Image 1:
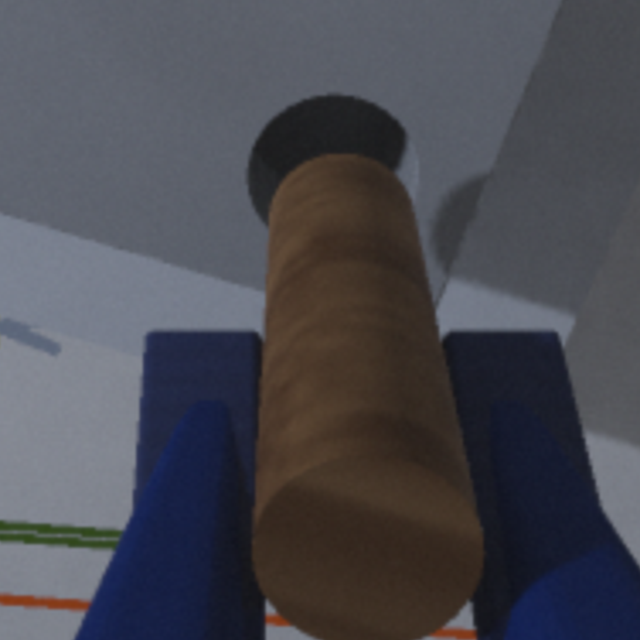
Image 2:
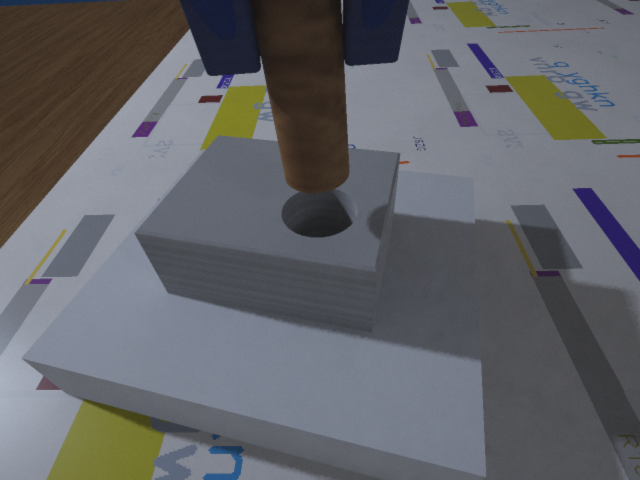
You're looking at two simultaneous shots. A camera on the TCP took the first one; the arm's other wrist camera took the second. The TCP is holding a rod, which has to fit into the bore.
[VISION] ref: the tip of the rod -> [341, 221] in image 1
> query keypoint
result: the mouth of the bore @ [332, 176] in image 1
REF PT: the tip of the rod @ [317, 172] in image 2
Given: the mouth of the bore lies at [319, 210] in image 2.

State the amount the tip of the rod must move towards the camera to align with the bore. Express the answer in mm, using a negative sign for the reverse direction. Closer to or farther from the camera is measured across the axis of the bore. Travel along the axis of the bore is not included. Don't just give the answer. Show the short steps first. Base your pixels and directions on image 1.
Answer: Image 1: leading end at [341, 221], bore at [332, 176]
Image 2: leading end at [317, 172], bore at [319, 210]
Let g be the gap along the axis, d the offset away from image 1's camera, and s the offset to the right in image 1
s ≈ 0.1 mm
In image 1 it looks 5.1 mm out along the axis: 0.39 g + 0.92 d = 5.1
In image 2 it looks 9.4 mm out along the axis: 0.76 g - 0.64 d + 0.13 s = 9.4
Solving: g = 12.5 mm, d = 0.2 mm
Final answer: +0.2
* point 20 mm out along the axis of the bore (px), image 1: [345, 248]
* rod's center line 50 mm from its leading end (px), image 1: [363, 502]
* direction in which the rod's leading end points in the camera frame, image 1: [0.04, -0.30, 0.95]
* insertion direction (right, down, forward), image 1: [0.00, -0.30, 0.95]
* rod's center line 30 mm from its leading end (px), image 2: [301, 45]
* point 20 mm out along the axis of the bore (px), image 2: [314, 146]
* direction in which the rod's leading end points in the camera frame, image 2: [0.09, 0.71, 0.70]
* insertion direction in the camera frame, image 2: [0.04, 0.71, 0.70]
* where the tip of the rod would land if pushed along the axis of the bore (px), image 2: [319, 211]
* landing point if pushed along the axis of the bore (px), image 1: [333, 177]
